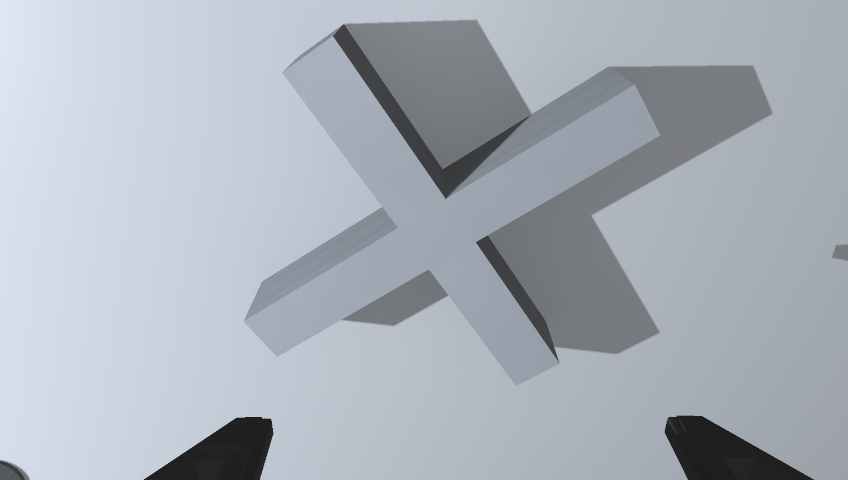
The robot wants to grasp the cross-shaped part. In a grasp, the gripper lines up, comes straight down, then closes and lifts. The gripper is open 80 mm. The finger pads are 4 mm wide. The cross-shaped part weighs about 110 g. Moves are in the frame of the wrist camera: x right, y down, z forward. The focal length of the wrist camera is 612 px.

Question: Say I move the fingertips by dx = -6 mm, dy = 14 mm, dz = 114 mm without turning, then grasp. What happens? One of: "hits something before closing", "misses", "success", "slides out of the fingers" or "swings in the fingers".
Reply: misses

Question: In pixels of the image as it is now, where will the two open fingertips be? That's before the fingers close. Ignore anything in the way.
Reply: (328, 372) and (534, 371)

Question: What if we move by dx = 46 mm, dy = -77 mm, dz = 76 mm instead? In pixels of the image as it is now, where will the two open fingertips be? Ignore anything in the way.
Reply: (470, 119) and (713, 119)

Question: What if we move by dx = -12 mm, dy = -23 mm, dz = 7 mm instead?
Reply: (225, 310) and (596, 309)
